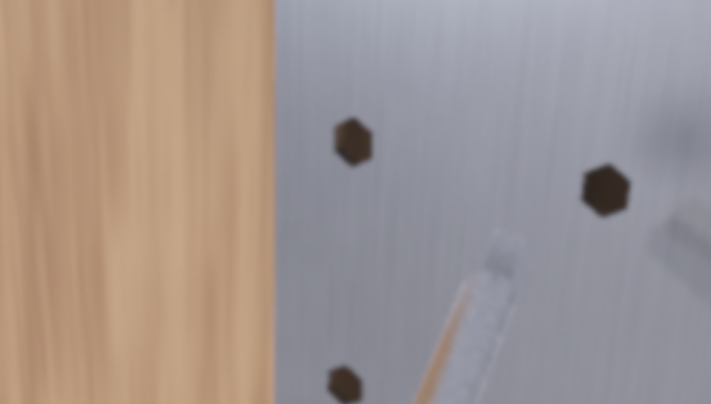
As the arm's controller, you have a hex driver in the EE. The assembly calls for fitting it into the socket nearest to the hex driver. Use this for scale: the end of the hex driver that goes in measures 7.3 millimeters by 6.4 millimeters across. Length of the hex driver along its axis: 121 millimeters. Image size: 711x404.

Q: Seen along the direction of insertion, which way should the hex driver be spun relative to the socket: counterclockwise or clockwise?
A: It should be spun clockwise.

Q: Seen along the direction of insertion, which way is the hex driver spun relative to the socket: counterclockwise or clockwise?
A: It's spun counterclockwise.

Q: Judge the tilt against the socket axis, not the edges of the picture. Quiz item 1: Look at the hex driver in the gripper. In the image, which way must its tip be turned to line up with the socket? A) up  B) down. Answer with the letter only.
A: B

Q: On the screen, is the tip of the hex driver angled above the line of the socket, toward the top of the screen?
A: Yes

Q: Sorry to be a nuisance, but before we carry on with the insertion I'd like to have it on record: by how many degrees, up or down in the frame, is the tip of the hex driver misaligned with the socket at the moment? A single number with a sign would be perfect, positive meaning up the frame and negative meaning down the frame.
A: +12°

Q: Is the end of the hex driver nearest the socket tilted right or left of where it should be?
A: left

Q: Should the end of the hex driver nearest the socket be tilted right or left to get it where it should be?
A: right

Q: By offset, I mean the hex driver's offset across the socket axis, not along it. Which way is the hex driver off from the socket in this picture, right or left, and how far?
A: Left, 2 mm

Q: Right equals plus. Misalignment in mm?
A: -2 mm

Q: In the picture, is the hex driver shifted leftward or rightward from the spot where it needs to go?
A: It's shifted leftward.
